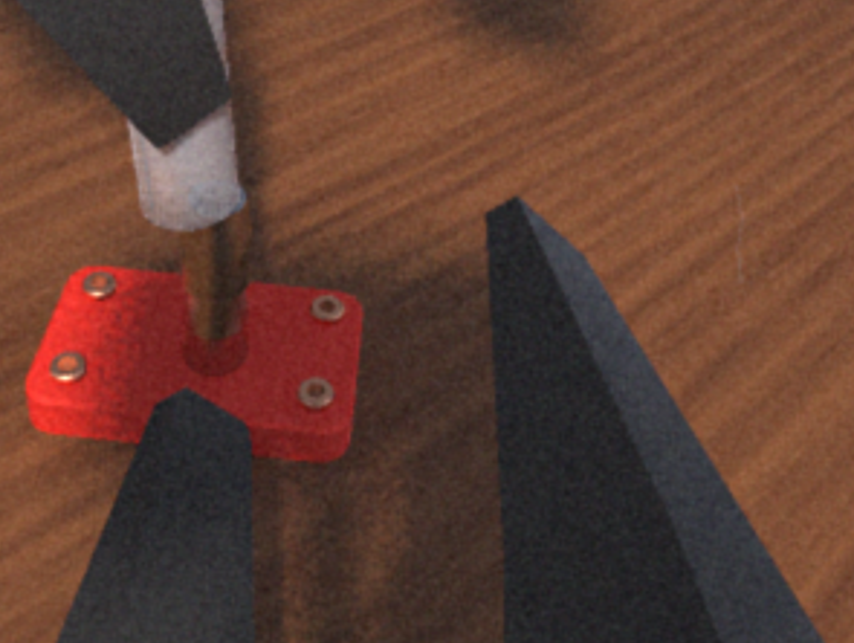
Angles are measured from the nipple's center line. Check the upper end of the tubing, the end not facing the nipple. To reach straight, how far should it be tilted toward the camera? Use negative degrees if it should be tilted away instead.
5°

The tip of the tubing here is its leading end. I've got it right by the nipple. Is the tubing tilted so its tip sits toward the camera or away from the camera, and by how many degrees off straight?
Tip toward the camera, 5°

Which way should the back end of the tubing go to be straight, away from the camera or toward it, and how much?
Toward the camera, 5 degrees.

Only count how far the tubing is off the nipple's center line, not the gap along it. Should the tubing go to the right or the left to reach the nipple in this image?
The right

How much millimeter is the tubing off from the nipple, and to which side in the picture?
3 mm to the left

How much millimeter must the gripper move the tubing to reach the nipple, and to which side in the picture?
3 mm to the right

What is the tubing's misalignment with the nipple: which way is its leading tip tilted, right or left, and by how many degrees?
Right, 5 degrees

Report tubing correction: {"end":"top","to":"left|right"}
{"end":"top","to":"right"}

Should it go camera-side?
No.

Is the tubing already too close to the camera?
Yes

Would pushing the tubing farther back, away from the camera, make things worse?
No
